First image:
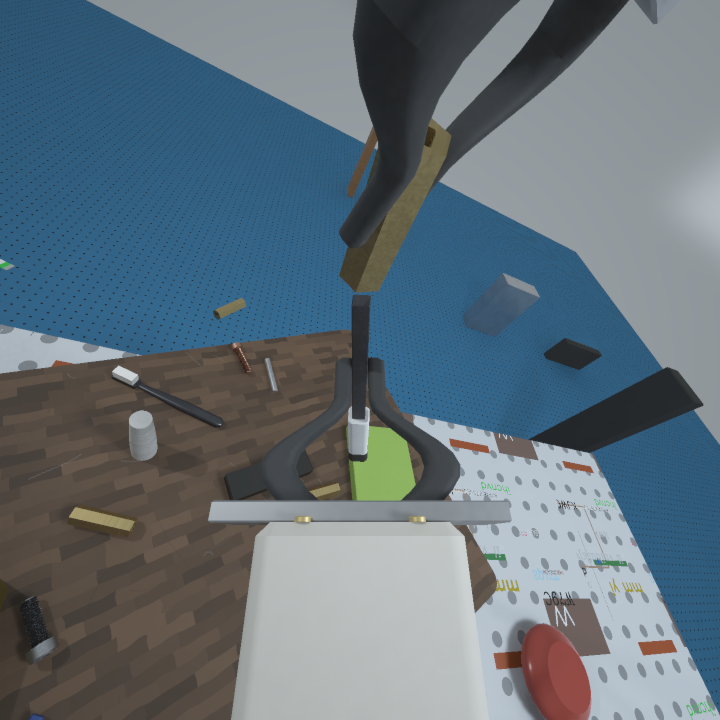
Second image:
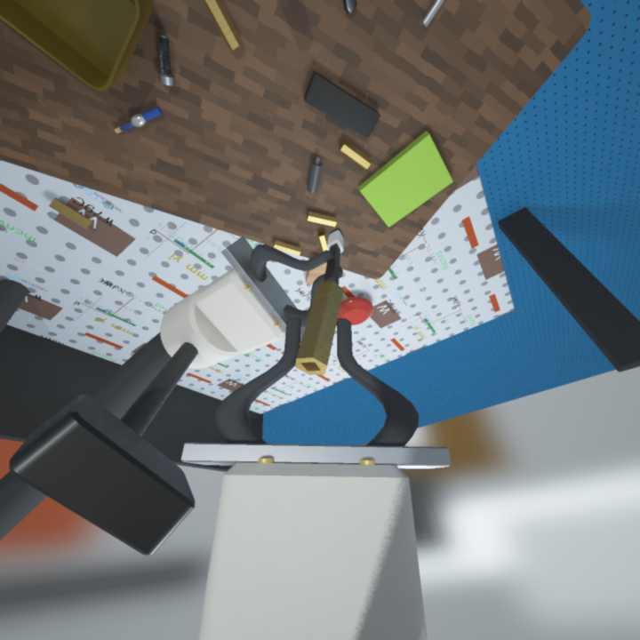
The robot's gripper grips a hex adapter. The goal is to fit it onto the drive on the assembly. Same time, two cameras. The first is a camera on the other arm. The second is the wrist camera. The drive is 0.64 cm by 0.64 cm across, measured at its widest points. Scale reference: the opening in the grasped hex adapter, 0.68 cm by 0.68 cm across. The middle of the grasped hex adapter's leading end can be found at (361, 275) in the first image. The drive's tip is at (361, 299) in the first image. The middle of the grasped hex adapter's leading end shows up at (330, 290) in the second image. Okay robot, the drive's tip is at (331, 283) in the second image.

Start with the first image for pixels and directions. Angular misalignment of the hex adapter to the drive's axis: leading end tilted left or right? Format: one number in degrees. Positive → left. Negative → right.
14
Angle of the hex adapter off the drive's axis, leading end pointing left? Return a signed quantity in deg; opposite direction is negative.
14
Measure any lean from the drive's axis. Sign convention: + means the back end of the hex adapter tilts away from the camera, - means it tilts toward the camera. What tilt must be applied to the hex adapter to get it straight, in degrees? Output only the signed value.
+18
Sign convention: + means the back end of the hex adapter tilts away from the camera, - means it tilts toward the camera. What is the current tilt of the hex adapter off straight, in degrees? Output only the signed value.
-18
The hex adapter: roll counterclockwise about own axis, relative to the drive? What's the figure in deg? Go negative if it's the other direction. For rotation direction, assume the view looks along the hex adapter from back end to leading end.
-10
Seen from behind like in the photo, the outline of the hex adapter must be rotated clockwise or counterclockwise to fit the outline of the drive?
counterclockwise
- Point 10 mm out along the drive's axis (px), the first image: (361, 274)
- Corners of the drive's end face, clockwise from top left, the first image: (352, 293), (370, 294), (370, 305), (351, 305)
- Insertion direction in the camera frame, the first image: [-0.01, 0.68, 0.73]
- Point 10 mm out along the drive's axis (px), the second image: (330, 291)
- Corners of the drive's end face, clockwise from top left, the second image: (323, 281), (333, 276), (339, 286), (328, 291)
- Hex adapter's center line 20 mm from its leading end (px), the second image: (322, 320)
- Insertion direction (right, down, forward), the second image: [0.07, -0.49, 0.87]
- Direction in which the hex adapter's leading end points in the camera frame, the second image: [0.20, -0.76, 0.61]
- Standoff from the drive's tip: 10 mm
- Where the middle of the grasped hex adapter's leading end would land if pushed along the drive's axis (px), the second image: (331, 283)
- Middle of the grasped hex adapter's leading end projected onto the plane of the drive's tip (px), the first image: (361, 299)
